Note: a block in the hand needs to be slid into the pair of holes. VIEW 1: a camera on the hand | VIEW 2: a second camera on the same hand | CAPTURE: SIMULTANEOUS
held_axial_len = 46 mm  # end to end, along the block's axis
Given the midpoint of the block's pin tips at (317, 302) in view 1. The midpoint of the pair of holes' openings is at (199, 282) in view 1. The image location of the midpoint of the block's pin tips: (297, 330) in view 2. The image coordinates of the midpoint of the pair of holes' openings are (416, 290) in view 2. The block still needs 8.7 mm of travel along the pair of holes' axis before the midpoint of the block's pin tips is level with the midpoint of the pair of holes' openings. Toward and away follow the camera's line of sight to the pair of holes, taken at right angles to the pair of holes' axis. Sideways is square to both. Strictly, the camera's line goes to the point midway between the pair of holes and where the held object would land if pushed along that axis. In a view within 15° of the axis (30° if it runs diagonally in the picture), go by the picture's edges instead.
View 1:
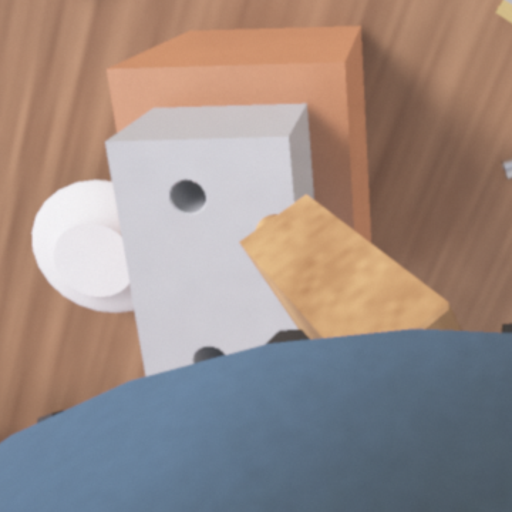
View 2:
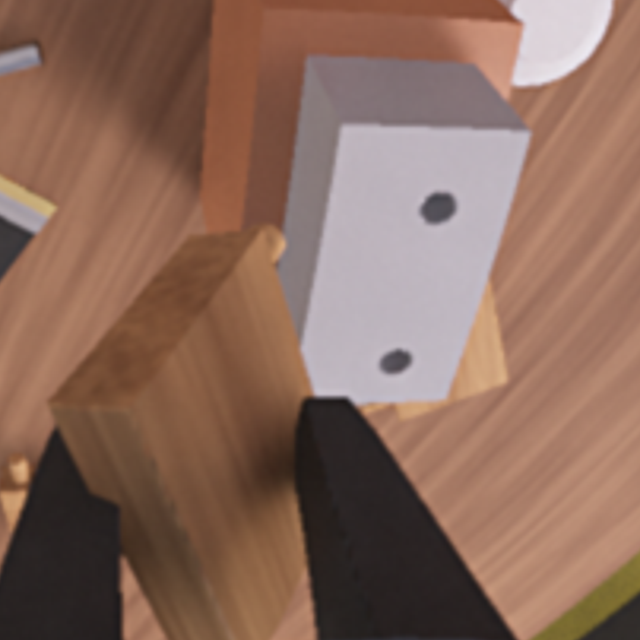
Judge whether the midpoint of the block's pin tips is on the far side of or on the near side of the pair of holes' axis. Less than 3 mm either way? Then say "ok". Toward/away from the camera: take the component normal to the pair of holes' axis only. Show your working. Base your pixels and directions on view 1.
View 1: leading end at (317, 302), pair of holes at (199, 282)
View 2: leading end at (297, 330), pair of holes at (416, 290)
Let g be the gap along the axis, d the offset away from view 1's camera, and s the offset to the right in view 1
s ≈ 19.5 mm
In view 1 it looks -5.7 mm out along the axis: 0.52 g + 0.84 d - 0.12 s = -5.7
In view 2 it looks -1.9 mm out along the axis: 0.69 g - 0.4 d - 0.6 s = -1.9
Solving: g = 8.7 mm, d = -9.4 mm
=> near side
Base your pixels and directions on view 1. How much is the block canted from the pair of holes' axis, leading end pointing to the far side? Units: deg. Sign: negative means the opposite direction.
13
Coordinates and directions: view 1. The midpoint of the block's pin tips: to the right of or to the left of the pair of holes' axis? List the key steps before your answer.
Leading end at (317, 302), pair of holes at (199, 282)
Gap along the axis ≈ 8.7 mm
Pushed straight in, it lands at (323, 277)
Its miss has a component of 112.7 px right
Scale that way ≈ 5.78 px/mm
Offset = 112.7 / 5.78 = 19.5 mm
=> right
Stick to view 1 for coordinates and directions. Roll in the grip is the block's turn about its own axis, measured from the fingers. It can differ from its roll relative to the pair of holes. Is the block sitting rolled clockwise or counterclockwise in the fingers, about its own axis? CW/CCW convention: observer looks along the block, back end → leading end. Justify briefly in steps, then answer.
Across its leading end, its midline runs from (304, 312) to (330, 292)
Square in the fingers, that would run from (302, 306) to (332, 297)
So it's rolled about 24° counterclockwise
=> counterclockwise
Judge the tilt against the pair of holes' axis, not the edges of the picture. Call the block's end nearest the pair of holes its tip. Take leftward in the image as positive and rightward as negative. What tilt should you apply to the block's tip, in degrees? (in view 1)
-27°
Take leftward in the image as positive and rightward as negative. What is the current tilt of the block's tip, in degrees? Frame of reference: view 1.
27°
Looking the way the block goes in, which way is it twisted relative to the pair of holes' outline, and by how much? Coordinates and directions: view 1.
Counterclockwise, 25°
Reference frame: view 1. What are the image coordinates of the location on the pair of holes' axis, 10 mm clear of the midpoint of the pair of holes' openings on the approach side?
(182, 311)
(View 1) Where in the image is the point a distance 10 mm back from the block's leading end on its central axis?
(344, 330)
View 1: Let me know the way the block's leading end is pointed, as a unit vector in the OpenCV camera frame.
[-0.51, -0.27, 0.82]
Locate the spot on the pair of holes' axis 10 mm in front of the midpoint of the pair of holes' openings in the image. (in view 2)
(434, 332)
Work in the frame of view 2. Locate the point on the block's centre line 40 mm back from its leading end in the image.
(180, 524)
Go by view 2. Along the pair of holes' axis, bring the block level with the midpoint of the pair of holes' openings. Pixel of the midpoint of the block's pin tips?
(287, 293)
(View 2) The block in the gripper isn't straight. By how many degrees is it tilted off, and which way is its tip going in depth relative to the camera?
14°, tip away from the camera
